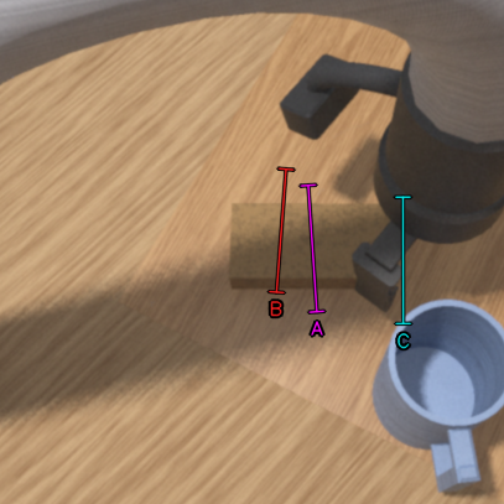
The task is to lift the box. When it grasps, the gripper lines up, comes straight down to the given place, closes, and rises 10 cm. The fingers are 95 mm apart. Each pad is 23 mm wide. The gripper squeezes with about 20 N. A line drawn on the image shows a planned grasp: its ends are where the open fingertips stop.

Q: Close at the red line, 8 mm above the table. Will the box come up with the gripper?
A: Yes
